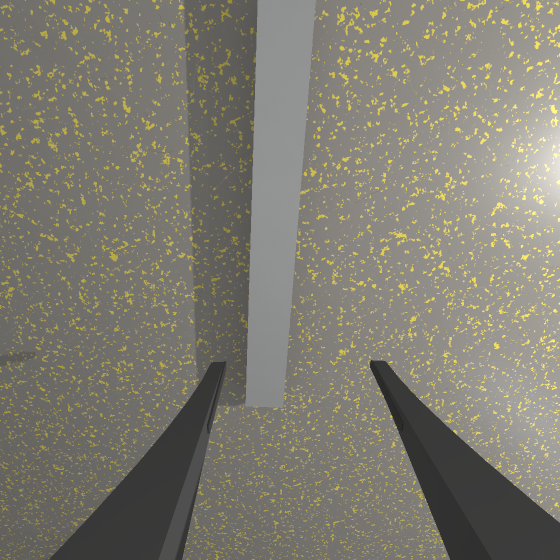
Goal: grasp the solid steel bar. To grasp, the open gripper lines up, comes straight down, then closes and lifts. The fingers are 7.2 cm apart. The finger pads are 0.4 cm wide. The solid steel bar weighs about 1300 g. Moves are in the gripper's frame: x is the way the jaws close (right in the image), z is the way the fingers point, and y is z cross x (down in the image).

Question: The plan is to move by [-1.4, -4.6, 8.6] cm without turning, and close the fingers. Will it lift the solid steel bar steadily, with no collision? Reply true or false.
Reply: true
